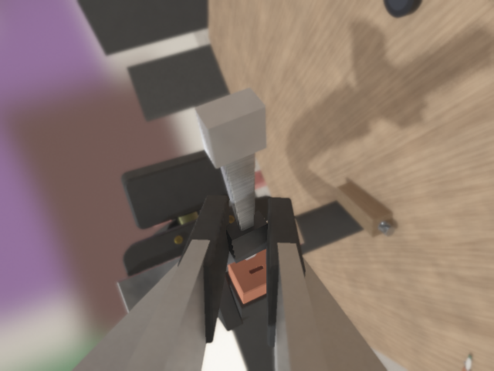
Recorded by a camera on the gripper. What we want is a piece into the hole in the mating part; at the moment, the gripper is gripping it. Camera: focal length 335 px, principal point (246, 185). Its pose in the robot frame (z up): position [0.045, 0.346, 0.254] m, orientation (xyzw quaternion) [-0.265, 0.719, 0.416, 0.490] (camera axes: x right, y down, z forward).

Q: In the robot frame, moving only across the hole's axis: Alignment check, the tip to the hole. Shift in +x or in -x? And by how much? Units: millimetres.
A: +x, 0.8 mm
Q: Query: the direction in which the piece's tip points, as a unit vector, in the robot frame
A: [-0.11, 0.99, 0.00]
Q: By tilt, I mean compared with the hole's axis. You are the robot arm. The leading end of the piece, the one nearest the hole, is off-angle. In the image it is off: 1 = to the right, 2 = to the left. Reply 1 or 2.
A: 1
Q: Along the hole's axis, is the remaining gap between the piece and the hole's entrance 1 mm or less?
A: no
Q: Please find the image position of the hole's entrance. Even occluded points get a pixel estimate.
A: (256, 269)
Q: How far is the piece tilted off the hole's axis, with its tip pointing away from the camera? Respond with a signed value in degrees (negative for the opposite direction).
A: 4.6
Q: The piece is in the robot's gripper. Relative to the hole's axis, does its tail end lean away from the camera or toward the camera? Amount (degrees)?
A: toward, 4.6 degrees
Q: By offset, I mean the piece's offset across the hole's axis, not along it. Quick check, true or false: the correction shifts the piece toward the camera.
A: False
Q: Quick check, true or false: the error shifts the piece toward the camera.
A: True
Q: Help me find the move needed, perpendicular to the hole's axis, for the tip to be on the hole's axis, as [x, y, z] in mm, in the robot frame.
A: [0.8, 0.4, -2.6]
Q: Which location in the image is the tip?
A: (250, 257)
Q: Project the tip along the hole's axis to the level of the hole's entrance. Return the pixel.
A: (250, 274)
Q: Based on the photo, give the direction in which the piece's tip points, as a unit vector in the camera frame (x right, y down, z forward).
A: [0.07, 0.60, 0.80]
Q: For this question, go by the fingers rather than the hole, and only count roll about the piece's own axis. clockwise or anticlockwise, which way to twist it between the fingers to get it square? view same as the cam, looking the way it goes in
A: clockwise
